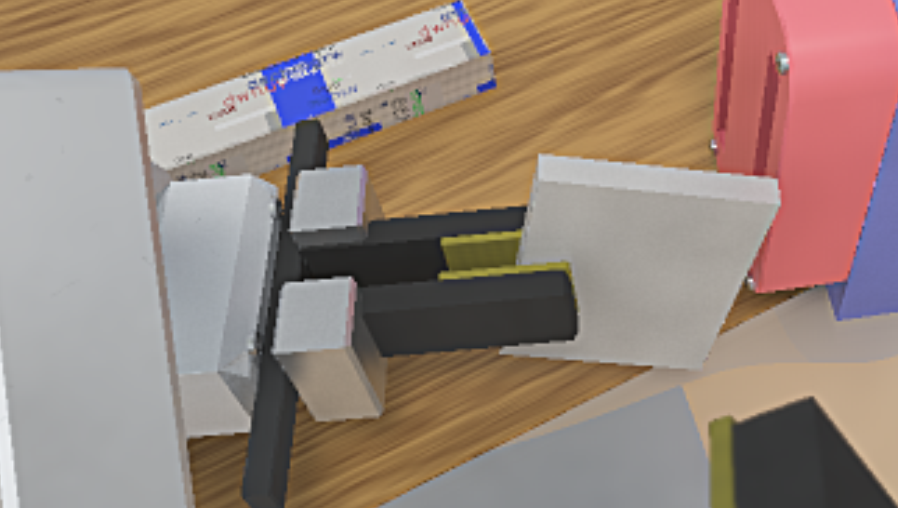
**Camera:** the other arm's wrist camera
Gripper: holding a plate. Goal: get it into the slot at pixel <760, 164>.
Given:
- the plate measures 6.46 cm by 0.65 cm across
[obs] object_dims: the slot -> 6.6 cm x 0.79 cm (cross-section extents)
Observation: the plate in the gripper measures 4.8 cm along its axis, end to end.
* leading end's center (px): (735, 283)
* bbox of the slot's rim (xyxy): [744, 49, 779, 259]
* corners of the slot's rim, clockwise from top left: (769, 49), (779, 79), (752, 259), (744, 232)
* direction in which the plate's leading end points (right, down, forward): [0.99, 0.10, 0.13]
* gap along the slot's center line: 9 mm
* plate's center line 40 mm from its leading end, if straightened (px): (553, 309)
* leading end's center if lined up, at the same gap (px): (718, 170)
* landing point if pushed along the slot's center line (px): (777, 276)
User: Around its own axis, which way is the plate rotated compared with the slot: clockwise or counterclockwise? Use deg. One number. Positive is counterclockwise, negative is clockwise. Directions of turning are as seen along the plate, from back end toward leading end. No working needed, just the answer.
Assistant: 2
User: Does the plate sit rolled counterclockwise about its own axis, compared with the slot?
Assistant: yes
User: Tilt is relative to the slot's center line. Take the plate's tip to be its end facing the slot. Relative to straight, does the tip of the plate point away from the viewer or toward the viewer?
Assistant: away
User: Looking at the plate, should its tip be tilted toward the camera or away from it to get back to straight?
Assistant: toward
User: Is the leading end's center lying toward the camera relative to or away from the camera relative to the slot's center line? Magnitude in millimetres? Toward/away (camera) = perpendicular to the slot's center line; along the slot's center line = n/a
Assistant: Unclear from this view: probably between 6 mm toward and 6 mm away. A closer look or another angle would help.
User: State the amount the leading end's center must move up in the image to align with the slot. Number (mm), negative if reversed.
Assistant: 25
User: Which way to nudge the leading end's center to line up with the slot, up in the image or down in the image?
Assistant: up
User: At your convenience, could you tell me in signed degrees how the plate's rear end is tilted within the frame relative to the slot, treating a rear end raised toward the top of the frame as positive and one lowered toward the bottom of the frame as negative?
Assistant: +13°
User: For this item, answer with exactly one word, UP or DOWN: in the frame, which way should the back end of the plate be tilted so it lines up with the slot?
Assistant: DOWN
